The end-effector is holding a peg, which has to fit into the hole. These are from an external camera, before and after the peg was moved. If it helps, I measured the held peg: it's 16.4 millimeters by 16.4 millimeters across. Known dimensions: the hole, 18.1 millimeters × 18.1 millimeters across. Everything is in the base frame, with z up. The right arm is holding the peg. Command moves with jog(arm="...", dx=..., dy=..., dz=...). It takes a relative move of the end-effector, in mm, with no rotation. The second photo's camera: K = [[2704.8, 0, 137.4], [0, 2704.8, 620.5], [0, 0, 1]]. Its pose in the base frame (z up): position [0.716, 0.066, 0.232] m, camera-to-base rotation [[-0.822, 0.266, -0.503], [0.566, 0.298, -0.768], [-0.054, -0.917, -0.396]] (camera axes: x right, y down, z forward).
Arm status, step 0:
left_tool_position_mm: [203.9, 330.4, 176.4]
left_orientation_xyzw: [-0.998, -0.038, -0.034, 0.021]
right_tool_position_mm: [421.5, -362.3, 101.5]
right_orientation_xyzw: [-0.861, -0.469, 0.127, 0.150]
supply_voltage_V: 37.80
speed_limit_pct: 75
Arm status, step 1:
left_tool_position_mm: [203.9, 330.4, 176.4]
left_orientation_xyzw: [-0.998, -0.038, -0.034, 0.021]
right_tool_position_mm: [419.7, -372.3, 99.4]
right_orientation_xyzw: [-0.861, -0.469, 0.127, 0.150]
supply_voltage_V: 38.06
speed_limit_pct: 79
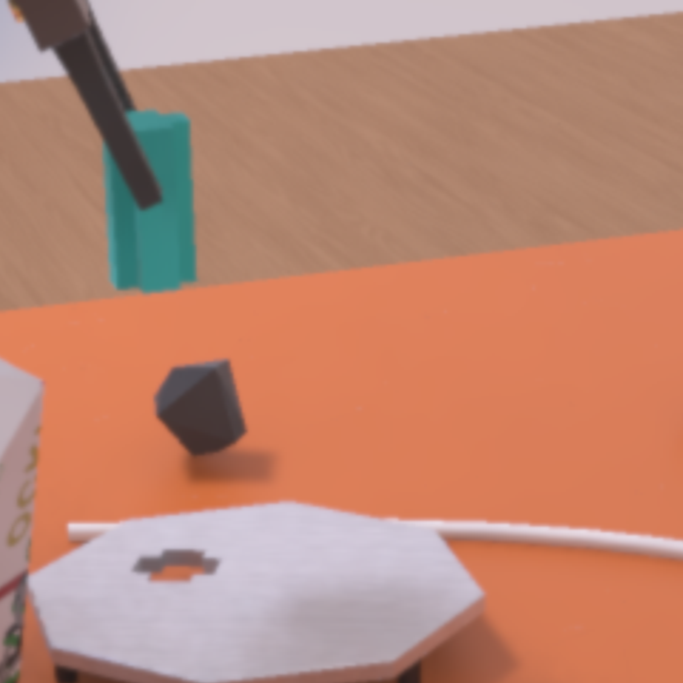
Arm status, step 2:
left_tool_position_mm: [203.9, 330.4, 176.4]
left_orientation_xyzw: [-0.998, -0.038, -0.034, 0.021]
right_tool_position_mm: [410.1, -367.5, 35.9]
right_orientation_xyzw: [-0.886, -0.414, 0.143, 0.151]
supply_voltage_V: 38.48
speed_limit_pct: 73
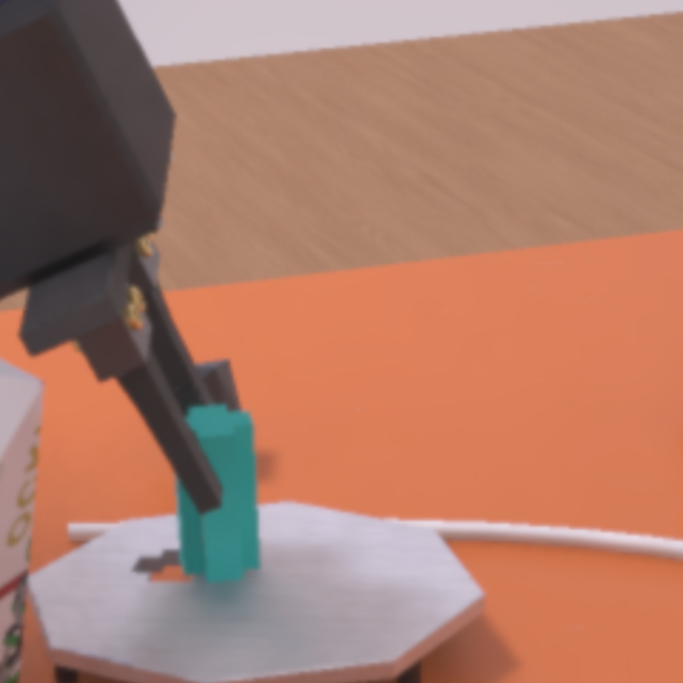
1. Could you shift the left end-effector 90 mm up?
jog(arm="left", dx=0.0, dy=0.0, dz=90.0)
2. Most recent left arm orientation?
[-0.998, -0.038, -0.034, 0.021]
